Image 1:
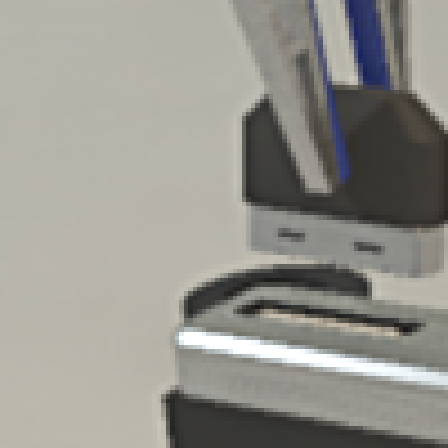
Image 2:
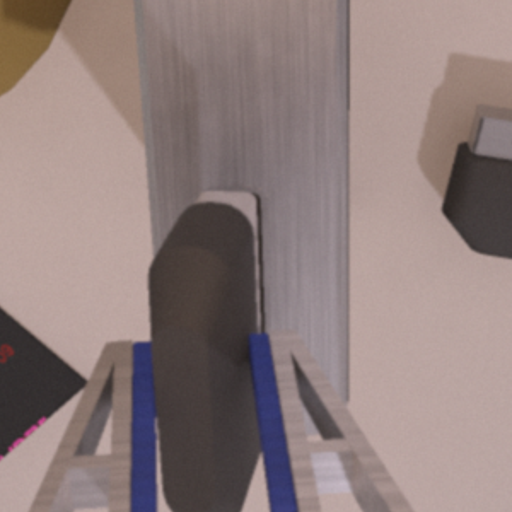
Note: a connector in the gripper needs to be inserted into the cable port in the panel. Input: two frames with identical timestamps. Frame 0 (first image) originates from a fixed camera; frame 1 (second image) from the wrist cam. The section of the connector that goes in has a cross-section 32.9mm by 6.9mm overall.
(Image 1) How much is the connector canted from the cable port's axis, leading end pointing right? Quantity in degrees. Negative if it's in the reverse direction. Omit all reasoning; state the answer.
-7
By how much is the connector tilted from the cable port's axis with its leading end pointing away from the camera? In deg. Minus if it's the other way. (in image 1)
-5
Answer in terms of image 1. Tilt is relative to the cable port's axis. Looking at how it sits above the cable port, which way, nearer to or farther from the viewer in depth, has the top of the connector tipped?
Away from the viewer
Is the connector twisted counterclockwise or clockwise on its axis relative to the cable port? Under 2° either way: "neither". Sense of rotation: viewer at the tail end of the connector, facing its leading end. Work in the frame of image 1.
neither
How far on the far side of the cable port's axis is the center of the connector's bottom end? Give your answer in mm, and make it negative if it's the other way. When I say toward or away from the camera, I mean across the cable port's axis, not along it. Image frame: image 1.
-3.0
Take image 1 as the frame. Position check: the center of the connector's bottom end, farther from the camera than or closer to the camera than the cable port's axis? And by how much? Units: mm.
Closer, 3.0 mm
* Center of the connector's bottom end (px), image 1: [344, 260]
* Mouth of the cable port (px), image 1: [327, 318]
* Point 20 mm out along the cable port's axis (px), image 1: [313, 192]
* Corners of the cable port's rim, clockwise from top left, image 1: [229, 312], [258, 298], [430, 323], [401, 339]
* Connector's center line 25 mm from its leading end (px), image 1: [345, 94]
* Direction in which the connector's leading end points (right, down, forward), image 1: [0.00, 0.98, 0.19]
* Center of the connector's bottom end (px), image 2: [233, 312]
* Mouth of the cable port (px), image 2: [237, 306]
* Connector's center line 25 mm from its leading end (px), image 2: [186, 418]
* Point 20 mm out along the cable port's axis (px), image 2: [228, 386]
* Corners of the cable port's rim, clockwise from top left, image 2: [204, 193], [261, 192], [268, 410], [216, 409]
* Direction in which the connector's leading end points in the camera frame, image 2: [0.26, -0.43, 0.86]
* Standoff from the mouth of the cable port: 9.8 mm
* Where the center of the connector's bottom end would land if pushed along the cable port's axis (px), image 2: [237, 276]
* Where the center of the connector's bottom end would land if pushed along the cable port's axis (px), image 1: [350, 322]
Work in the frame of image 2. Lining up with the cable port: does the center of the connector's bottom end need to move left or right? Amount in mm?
Right, 0.5 mm
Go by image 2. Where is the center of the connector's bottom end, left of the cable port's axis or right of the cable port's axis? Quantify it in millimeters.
Left, 0.5 mm
